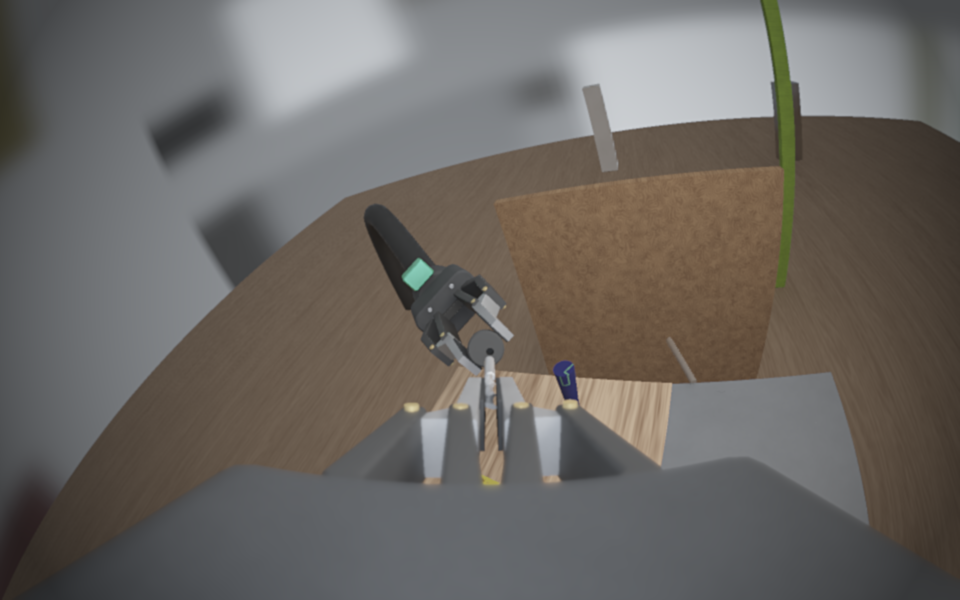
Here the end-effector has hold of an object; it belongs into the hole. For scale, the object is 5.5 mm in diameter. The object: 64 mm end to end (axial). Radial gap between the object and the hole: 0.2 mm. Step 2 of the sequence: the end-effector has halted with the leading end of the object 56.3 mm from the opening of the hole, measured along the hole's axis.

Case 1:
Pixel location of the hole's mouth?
(490, 351)
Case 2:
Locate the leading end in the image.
(489, 360)
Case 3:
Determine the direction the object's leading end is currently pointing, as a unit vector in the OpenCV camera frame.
[0.02, -0.15, 0.99]
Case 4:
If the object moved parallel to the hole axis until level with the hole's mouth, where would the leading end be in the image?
(489, 349)
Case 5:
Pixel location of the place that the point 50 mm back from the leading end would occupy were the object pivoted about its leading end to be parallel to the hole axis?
(489, 375)
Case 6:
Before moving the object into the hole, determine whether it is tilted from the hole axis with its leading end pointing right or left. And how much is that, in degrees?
0°
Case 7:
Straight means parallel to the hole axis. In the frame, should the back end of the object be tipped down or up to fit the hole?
up
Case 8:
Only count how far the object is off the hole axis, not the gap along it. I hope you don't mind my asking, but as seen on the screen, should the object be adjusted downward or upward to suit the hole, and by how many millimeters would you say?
Downward, 1.3 mm
